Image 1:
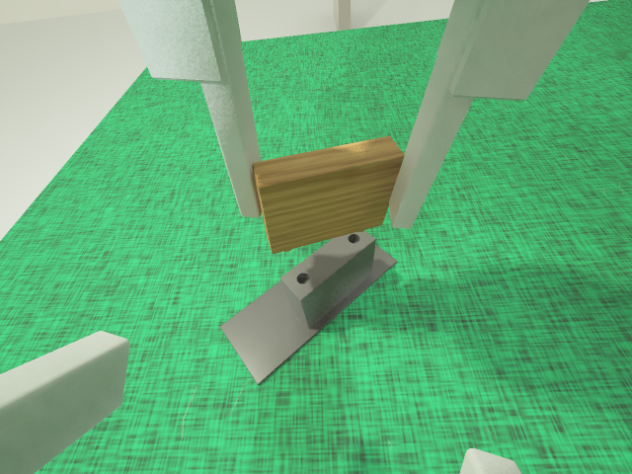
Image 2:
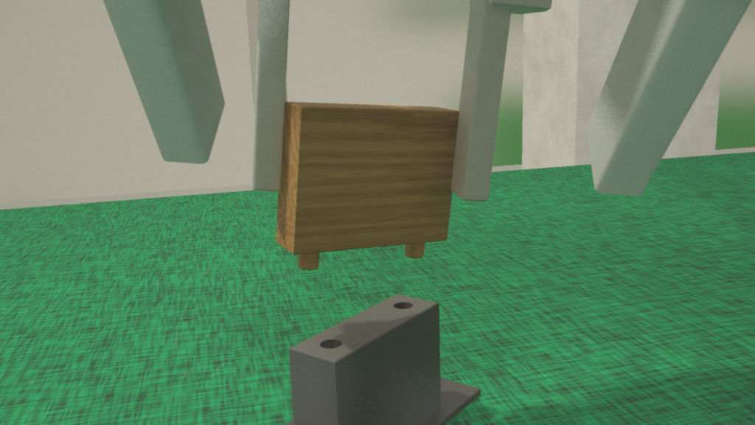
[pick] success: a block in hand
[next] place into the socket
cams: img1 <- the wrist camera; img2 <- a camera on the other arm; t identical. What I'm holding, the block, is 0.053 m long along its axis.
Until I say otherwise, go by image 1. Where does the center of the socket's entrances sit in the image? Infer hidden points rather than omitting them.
(329, 257)
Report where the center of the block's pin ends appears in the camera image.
(324, 237)
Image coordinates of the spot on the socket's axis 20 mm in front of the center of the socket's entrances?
(327, 237)
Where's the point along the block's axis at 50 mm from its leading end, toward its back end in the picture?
(329, 165)
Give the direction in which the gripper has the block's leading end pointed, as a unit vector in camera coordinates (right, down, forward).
[-0.02, 0.58, 0.82]
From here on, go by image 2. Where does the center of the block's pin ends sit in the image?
(363, 261)
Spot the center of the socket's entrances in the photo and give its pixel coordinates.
(369, 323)
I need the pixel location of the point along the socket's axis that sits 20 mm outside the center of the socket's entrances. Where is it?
(367, 269)
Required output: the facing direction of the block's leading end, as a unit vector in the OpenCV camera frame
[-0.08, 0.97, 0.23]
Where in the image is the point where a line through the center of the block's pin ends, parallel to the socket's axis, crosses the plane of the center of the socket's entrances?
(366, 326)
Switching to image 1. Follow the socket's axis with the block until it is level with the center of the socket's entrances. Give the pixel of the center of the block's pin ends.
(326, 260)
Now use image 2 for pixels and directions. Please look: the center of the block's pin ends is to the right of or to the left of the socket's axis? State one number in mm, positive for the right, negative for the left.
-1.3
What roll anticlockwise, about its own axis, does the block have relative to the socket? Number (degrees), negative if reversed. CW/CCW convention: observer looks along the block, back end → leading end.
-22
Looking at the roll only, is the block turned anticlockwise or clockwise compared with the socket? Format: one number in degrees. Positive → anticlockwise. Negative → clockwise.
-22
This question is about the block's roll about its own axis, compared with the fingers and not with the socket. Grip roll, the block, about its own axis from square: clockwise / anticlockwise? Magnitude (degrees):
Anticlockwise, 23 deg
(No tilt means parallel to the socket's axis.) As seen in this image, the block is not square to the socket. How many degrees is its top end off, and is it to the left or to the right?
7 degrees, to the right
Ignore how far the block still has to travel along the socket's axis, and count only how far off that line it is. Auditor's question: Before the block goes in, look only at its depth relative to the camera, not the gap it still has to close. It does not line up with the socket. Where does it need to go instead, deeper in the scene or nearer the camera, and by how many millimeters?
Deeper in the scene, 2.5 mm
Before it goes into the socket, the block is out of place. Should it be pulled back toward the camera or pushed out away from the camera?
Pushed out
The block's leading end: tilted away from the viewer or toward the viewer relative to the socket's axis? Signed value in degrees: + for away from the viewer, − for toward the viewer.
1
